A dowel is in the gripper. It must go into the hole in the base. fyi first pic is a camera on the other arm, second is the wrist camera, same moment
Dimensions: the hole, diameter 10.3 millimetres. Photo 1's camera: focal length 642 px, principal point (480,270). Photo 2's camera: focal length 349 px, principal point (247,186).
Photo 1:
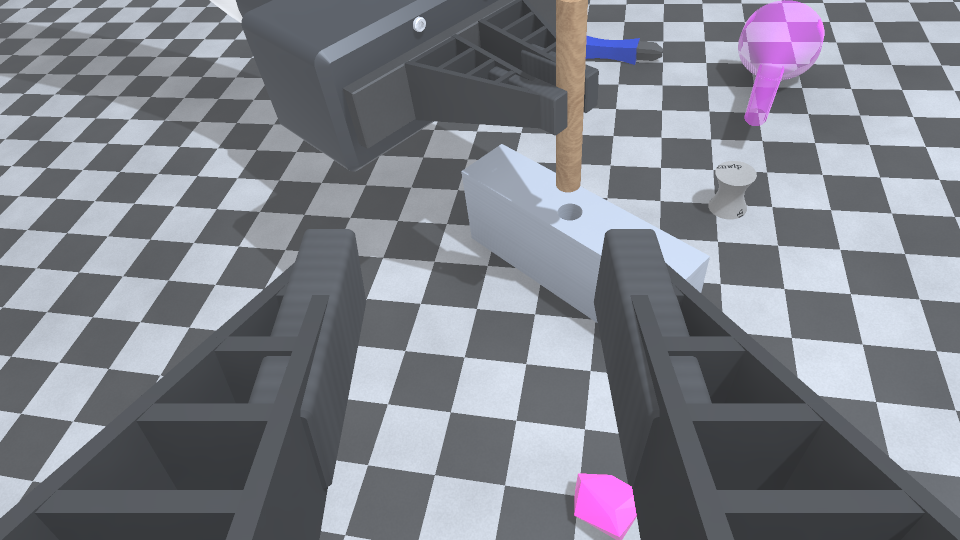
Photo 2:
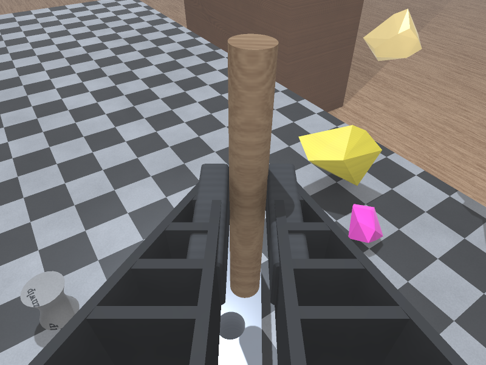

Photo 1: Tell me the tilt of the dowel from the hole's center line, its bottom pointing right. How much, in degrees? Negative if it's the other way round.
-1

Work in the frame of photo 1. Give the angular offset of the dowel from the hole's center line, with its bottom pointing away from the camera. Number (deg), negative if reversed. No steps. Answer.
3

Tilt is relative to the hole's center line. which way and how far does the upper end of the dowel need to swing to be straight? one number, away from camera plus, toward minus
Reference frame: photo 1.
+3°

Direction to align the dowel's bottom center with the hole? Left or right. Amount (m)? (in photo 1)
Right, 0.0007 m

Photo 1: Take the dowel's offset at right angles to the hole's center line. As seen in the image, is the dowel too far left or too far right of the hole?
Too far left

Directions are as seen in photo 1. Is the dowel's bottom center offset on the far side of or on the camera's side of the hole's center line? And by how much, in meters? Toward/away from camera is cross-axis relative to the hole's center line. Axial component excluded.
Camera's side, 0.0060 m

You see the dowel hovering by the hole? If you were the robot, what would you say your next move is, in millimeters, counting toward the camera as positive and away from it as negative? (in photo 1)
-6.0 mm

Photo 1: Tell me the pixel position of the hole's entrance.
(569,211)

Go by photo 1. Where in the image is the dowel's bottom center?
(568,183)

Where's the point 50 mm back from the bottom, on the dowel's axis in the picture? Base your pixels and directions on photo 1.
(570,70)

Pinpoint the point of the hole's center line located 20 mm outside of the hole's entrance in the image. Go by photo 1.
(570,174)

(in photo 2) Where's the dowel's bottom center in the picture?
(244,285)

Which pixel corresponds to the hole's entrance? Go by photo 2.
(230,325)

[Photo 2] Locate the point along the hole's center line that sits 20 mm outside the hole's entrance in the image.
(228,294)

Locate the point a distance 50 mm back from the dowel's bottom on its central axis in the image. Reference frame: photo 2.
(249,156)

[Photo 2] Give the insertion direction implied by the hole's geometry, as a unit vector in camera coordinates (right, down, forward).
[0.00, 0.75, 0.66]

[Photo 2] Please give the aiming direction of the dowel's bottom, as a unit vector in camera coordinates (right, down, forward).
[-0.03, 0.77, 0.63]

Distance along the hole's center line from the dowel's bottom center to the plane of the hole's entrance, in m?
0.0202 m

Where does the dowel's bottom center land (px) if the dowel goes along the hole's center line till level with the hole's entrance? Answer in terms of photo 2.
(245,316)

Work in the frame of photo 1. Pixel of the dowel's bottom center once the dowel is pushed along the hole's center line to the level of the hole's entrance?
(568,221)
